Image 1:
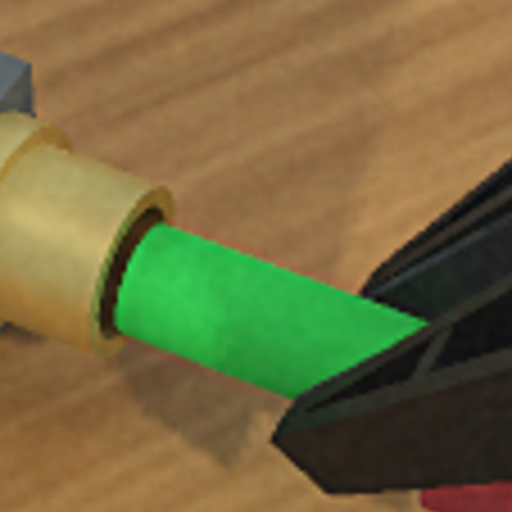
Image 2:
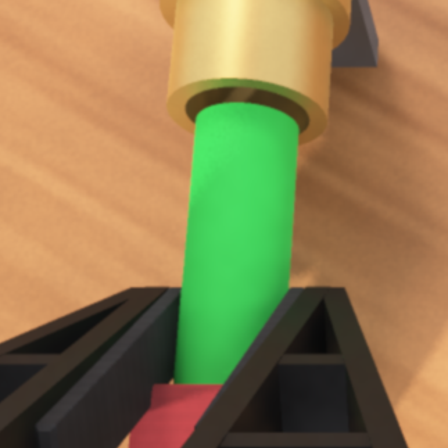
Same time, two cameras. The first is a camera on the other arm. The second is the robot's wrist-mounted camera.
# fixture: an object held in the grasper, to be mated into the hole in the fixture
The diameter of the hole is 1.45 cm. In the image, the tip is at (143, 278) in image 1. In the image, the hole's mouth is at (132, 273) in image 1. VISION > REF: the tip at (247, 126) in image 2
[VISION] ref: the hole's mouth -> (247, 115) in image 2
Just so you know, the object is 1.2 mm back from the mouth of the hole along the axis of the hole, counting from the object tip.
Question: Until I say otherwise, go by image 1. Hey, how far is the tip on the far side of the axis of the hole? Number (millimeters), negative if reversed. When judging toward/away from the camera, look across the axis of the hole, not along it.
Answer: 0.2
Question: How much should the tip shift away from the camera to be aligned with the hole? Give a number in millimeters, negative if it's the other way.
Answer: -0.2
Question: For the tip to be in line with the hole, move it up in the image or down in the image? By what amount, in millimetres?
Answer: Up, 0.2 mm
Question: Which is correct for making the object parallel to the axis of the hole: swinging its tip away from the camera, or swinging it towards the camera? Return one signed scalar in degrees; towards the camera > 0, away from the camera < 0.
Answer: 0
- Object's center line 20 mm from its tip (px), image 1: (321, 347)
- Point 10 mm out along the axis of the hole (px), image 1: (220, 306)
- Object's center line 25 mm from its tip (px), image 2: (233, 324)
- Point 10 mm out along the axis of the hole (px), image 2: (241, 192)
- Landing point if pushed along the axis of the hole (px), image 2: (248, 116)
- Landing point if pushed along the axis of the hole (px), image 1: (132, 274)
